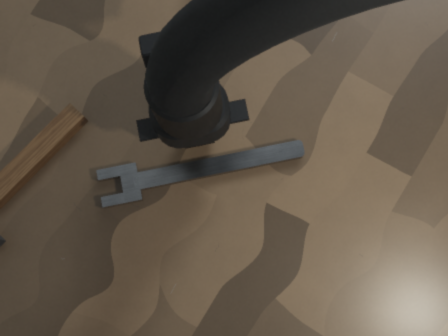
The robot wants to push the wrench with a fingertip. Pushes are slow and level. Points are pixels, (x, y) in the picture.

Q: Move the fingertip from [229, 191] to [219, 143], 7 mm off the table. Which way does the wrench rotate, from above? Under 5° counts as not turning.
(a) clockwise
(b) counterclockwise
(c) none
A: b
